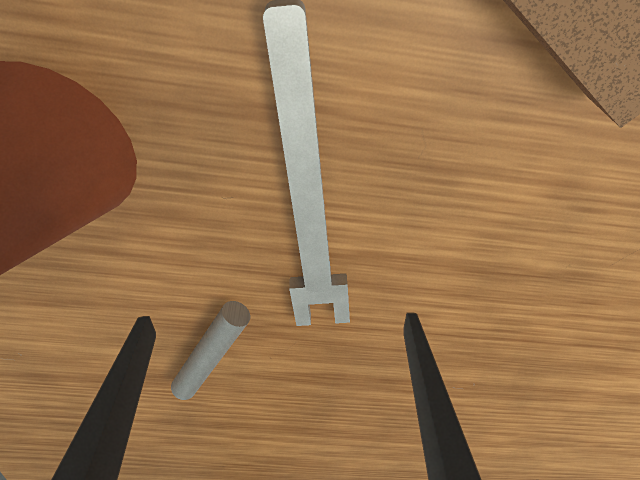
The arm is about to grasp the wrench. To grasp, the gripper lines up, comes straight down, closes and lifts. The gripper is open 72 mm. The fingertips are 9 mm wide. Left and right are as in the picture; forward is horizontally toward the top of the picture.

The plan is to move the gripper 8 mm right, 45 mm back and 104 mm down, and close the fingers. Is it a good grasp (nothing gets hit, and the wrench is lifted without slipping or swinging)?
Yes.
